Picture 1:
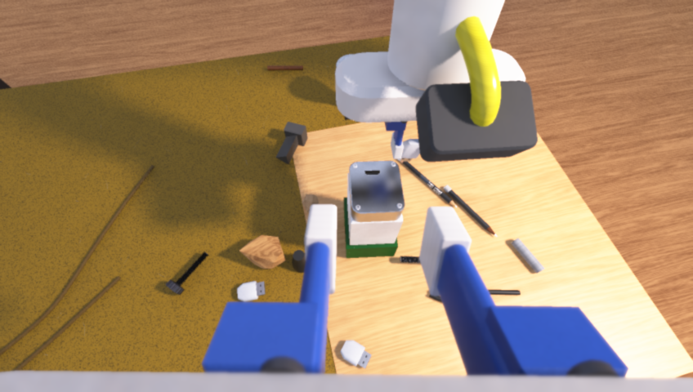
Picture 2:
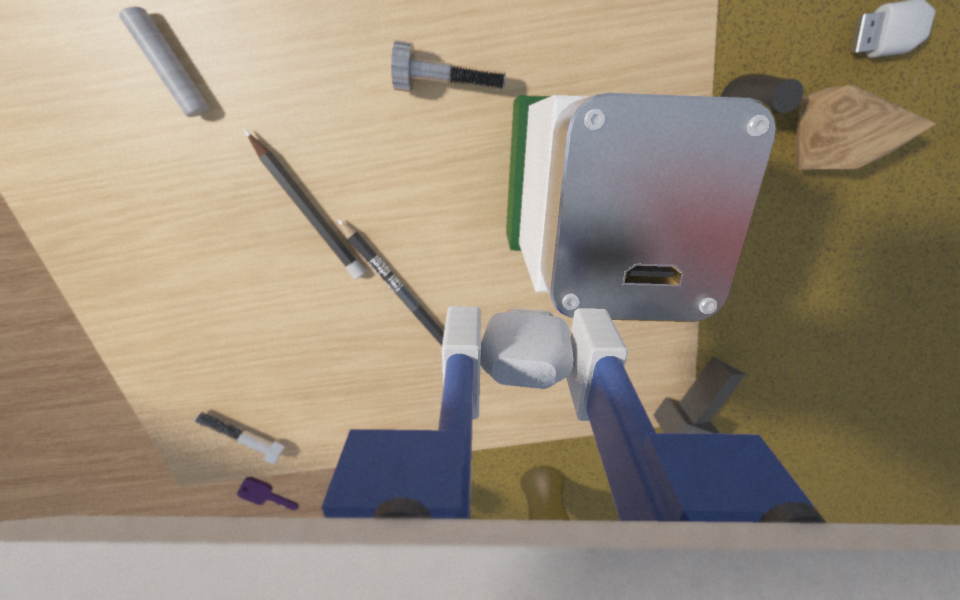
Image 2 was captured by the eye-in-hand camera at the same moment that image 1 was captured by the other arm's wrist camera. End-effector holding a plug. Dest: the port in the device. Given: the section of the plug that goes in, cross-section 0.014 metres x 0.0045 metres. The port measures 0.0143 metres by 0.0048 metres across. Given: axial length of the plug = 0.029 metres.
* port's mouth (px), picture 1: [372, 172]
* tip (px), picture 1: [404, 159]
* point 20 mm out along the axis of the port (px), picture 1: [374, 160]
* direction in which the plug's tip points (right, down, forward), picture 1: [-0.17, 0.43, 0.89]
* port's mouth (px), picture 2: [653, 275]
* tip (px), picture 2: [529, 317]
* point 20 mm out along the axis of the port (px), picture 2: [691, 307]
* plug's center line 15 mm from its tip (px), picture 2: [526, 342]
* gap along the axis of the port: 0.0023 m
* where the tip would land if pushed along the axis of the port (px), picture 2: [528, 313]
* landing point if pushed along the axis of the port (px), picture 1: [403, 160]
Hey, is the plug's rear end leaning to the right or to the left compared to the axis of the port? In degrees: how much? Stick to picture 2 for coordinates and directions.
9° left
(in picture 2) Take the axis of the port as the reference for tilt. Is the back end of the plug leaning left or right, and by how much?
Left, 9°
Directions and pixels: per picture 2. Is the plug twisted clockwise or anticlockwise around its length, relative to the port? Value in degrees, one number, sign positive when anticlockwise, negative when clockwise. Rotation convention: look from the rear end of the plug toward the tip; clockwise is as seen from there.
+1
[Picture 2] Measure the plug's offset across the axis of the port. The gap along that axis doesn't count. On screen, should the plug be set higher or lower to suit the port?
higher
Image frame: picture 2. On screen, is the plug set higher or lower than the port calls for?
lower
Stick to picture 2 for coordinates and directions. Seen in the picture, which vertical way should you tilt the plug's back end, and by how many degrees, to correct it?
Down, 3°
